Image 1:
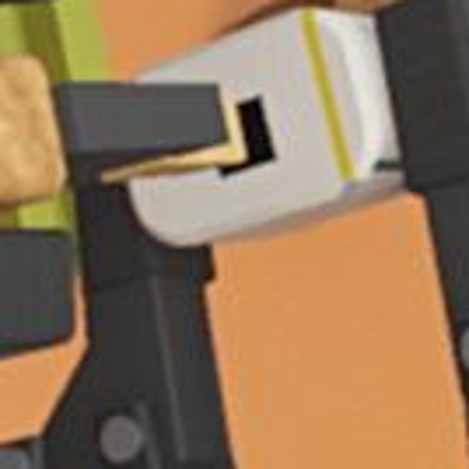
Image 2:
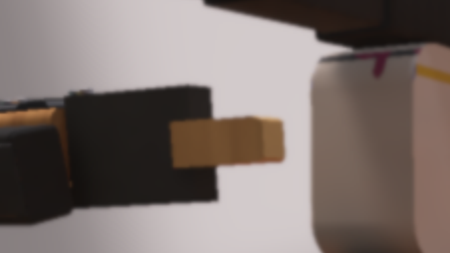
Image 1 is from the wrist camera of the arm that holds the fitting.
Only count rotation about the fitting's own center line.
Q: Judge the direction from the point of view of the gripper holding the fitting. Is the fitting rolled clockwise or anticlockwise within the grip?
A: anticlockwise
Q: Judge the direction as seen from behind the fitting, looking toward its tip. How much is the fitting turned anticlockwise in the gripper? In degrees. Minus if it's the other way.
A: 10
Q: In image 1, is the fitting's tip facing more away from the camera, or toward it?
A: away
